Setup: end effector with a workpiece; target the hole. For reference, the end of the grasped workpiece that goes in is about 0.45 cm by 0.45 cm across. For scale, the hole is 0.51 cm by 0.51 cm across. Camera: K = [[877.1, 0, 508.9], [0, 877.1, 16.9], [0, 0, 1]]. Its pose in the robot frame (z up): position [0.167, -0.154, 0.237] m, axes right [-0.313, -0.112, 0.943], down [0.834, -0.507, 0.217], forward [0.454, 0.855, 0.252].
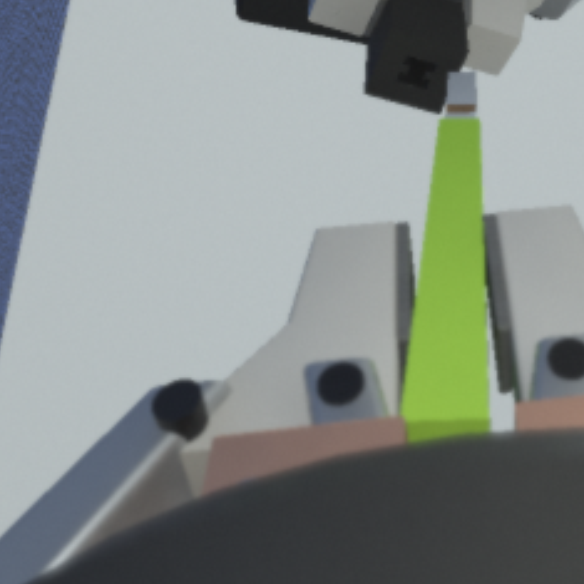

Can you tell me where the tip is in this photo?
[462, 82]
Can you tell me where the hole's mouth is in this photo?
[416, 73]
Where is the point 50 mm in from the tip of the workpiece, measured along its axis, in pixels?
[452, 322]
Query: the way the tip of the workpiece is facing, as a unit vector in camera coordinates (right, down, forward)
[-0.02, -0.48, 0.88]
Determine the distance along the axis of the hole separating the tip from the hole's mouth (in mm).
2 mm
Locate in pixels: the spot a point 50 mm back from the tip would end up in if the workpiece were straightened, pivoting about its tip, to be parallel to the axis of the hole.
[490, 332]
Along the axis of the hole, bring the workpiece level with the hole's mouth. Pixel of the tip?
[462, 77]
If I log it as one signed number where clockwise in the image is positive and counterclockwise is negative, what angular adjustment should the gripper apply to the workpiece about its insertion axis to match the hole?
24°
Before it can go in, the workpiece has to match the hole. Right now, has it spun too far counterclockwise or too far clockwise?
counterclockwise
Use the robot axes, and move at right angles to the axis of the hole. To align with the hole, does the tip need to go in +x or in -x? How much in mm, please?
+x, 1 mm
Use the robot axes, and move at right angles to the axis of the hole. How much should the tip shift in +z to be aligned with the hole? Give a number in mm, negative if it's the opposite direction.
-8
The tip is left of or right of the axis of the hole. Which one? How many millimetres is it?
Right, 7 mm
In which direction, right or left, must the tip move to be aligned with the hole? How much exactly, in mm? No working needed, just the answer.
Left, 7 mm
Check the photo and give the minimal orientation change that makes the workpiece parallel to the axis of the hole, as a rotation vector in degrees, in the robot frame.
[-5, 0, 1]
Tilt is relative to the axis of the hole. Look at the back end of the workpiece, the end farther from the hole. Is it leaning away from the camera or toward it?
Toward it
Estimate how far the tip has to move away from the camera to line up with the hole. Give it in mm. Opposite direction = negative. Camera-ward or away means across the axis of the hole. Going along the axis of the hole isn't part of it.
-1
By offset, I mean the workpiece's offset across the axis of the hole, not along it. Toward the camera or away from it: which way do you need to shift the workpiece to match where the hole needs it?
Toward
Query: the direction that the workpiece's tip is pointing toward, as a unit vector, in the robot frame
[0.01, 1.00, 0.10]
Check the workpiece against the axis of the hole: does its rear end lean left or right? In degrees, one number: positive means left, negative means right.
5
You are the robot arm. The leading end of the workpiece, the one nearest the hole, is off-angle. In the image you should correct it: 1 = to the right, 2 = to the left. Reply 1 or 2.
2
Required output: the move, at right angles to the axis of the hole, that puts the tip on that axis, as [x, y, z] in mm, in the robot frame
[1.1, 0.0, -7.5]
